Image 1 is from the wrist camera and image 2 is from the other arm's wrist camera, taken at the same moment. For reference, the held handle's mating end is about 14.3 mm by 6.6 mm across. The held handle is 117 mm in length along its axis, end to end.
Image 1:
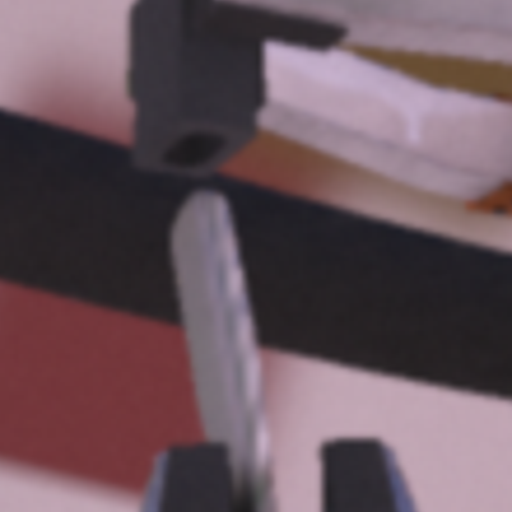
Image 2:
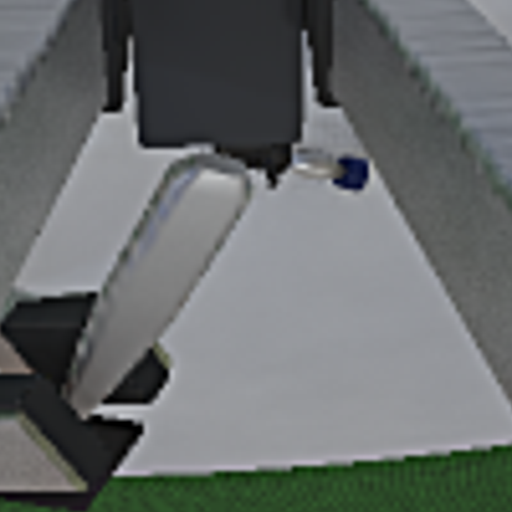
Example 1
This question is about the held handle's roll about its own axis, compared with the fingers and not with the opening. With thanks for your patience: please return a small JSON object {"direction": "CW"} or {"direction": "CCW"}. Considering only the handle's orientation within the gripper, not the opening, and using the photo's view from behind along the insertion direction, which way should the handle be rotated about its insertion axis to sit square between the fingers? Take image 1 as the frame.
{"direction": "CCW"}
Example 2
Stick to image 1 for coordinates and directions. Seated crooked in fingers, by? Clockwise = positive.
+29°
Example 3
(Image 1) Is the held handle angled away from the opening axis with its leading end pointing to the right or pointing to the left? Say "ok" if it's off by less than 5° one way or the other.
left
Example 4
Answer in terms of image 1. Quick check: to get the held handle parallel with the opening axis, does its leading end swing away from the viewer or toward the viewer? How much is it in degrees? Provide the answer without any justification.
22° toward
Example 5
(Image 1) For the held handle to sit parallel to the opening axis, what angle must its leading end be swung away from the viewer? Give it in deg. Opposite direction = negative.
-22
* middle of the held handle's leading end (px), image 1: (195, 205)
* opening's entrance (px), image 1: (194, 150)
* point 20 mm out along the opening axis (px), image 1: (195, 256)
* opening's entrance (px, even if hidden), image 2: (219, 110)
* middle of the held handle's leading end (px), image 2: (221, 164)
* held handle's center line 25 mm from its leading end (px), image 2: (163, 262)
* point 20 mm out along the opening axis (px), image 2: (222, 206)
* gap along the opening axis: 10.6 mm
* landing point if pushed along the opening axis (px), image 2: (220, 111)
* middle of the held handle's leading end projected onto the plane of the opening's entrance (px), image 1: (195, 150)
